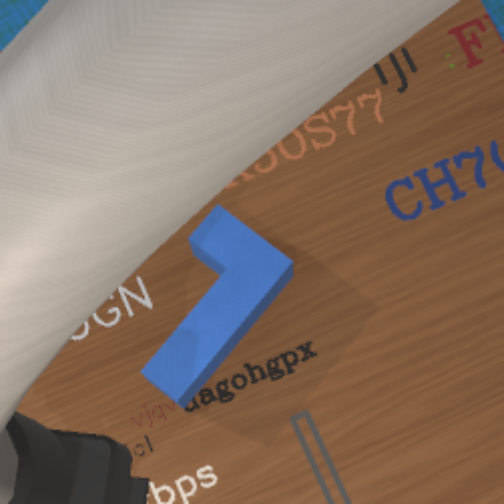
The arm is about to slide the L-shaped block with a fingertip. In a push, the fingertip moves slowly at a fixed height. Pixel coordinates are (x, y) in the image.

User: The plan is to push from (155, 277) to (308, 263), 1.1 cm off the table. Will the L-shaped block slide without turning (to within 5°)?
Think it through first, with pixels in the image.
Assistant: In the image, it goes mostly right.
The center of mass is at (220, 305).
The push's line passes above the center of mass.
Pushing right, above the center of mass, turns it clockwise.
Answer: No.
